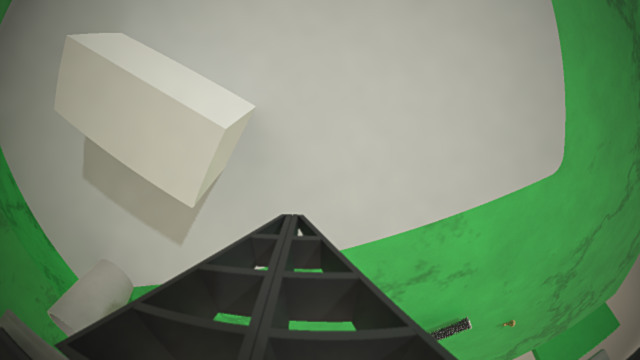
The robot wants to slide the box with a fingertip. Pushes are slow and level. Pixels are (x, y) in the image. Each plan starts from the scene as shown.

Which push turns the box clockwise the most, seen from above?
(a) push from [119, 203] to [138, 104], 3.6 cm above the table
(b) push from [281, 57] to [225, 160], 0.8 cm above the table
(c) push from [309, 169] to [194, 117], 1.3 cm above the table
(b)
